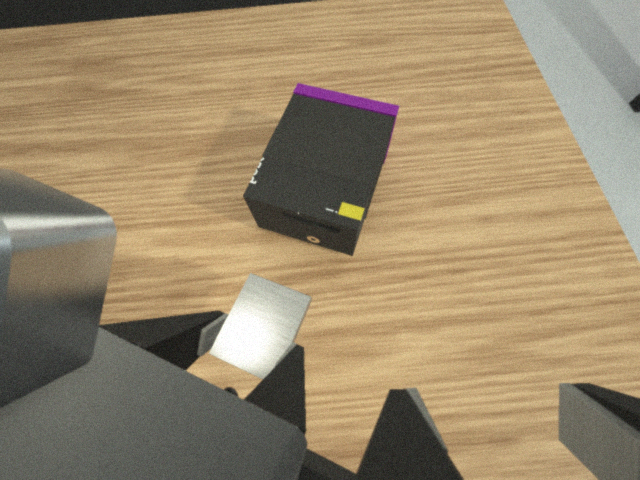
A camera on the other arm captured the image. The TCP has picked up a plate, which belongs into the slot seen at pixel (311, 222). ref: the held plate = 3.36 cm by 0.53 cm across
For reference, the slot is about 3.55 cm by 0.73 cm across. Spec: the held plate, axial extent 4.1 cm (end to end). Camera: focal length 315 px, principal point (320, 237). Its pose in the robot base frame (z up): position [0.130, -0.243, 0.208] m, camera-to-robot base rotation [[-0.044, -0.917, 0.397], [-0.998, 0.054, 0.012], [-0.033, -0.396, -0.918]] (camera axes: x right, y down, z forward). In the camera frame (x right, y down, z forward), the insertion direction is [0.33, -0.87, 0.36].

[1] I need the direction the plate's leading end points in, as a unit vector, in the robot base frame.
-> [0.91, -0.42, 0.00]
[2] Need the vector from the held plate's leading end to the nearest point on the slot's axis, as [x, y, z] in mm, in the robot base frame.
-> [0.2, 0.5, -13.8]
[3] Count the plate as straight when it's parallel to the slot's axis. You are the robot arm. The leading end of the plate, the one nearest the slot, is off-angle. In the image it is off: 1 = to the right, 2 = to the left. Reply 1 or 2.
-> 1
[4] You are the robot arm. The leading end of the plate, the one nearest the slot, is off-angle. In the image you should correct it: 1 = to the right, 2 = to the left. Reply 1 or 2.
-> 2
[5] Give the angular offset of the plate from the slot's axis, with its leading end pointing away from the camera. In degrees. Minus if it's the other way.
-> -1
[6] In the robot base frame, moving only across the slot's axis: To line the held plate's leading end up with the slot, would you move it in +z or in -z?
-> -z
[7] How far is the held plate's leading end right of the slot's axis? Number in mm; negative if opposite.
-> -2.5
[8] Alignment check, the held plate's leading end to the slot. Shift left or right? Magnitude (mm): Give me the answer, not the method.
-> right, 2.5 mm
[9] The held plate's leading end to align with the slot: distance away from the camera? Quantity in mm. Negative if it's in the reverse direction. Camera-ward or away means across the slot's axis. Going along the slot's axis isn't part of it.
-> 13.5
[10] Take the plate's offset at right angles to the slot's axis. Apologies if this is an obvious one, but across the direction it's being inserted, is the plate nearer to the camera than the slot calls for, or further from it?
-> nearer
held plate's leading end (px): (281, 285)
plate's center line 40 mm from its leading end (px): (243, 365)
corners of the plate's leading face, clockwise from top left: (250, 272), (311, 296), (312, 299), (253, 275)
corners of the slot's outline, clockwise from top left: (282, 211), (339, 228), (339, 233), (283, 217)
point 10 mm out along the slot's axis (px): (305, 237)
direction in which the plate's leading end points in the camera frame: [0.38, -0.85, 0.36]
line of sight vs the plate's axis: 80°
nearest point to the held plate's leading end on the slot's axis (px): (283, 291)
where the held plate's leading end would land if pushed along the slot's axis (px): (310, 212)
